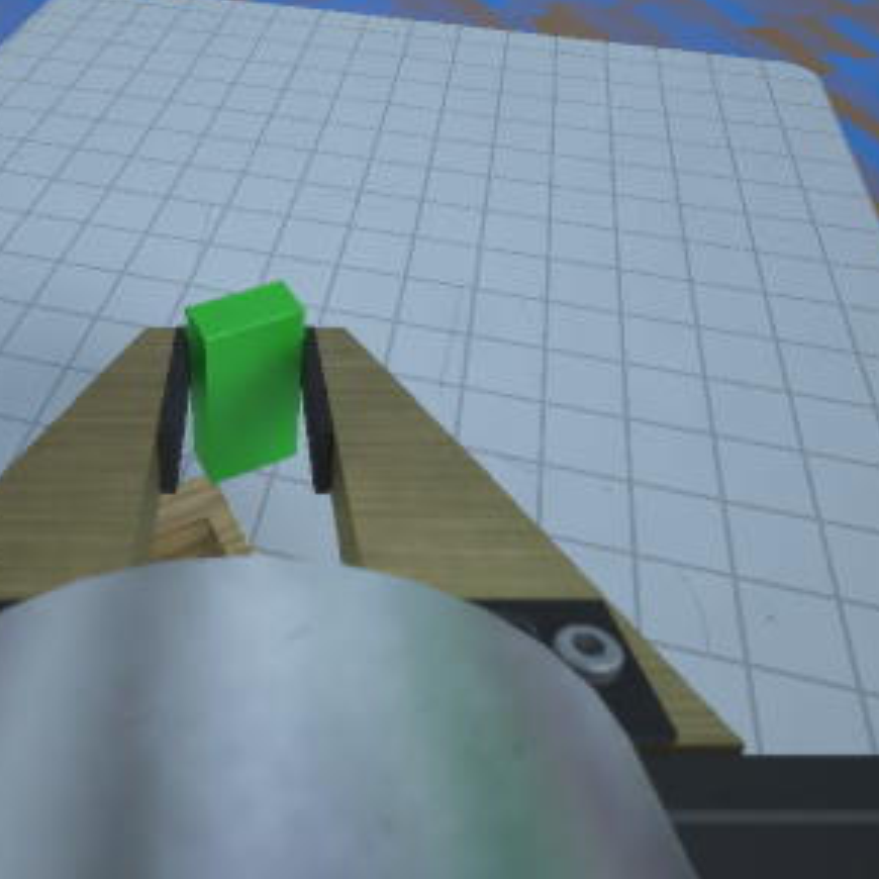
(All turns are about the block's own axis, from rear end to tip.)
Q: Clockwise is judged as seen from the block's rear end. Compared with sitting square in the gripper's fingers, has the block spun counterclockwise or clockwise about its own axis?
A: Counterclockwise
